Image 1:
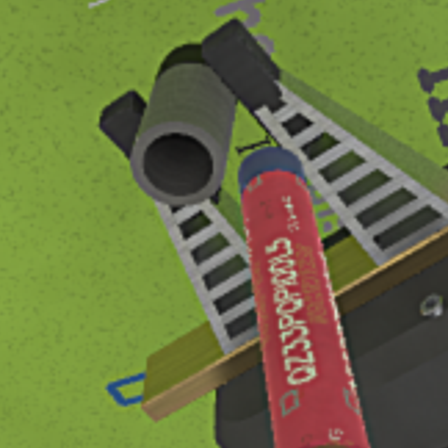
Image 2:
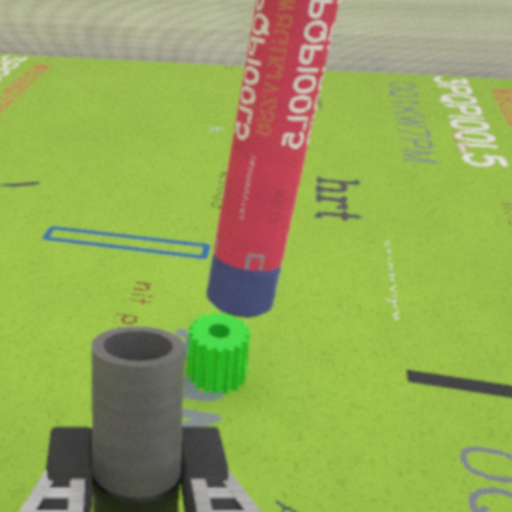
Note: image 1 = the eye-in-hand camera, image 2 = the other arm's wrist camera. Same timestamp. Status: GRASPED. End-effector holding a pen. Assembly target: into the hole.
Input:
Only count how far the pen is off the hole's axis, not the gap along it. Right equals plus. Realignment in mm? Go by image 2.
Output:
-17 mm
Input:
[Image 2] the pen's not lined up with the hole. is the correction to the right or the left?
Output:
to the left
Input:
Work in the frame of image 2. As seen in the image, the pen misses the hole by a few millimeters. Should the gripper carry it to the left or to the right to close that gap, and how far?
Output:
To the left, 17 mm
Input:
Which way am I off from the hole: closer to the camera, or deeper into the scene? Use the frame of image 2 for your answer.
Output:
Closer to the camera.
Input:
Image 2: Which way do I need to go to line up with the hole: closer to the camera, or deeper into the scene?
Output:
Deeper into the scene.
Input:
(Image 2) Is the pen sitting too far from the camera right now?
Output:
No
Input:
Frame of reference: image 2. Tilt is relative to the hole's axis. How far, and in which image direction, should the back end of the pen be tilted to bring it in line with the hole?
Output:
6° to the left
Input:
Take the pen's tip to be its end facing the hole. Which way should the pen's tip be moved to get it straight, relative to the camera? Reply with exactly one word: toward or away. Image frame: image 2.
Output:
toward
